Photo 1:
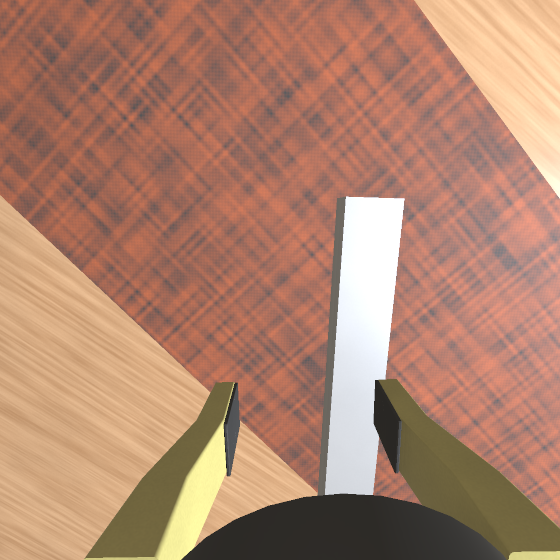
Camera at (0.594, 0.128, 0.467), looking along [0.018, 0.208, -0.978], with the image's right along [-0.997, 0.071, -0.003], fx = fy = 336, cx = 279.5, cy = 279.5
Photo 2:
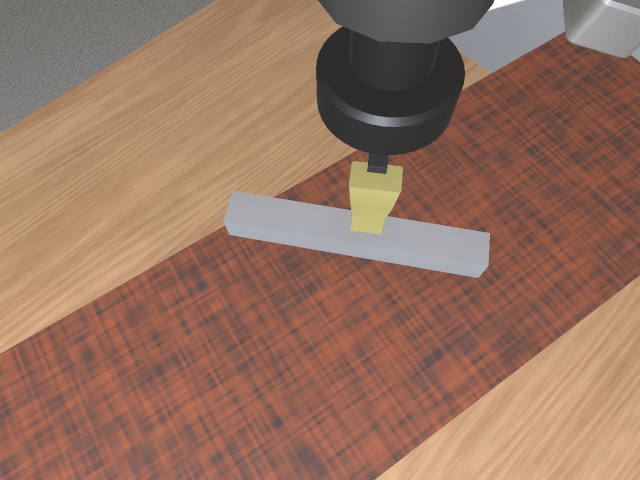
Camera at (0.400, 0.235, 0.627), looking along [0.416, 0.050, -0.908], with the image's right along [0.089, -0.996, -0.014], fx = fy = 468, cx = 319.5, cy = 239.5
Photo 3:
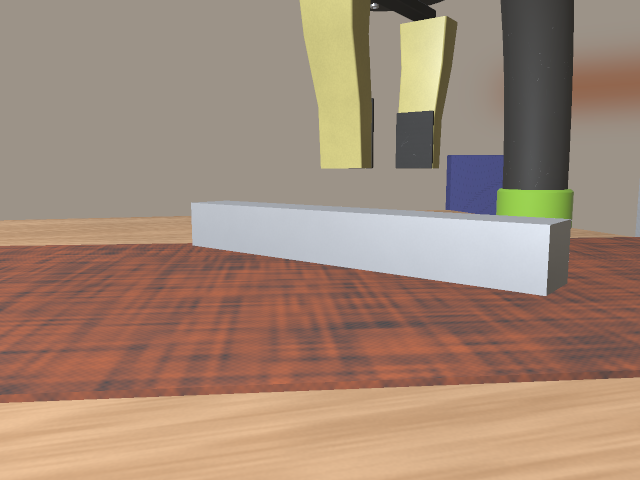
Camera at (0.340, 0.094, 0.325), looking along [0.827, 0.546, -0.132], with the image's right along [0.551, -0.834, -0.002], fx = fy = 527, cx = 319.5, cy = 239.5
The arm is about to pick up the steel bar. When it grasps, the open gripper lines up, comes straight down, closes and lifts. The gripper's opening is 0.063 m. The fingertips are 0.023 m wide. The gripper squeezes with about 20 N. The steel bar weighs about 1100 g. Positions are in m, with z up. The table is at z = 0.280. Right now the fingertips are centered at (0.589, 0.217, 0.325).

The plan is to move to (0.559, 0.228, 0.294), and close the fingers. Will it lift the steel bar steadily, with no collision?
Yes.
